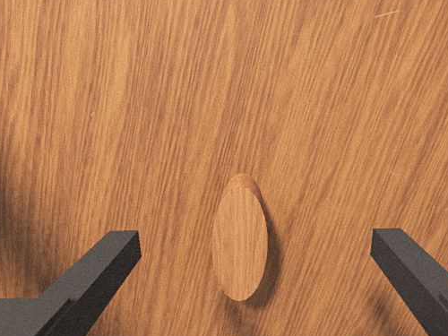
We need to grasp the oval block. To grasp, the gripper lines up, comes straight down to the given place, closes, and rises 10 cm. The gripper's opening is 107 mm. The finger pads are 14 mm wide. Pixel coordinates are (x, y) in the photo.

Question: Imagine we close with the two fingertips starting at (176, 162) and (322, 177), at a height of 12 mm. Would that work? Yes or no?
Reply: No
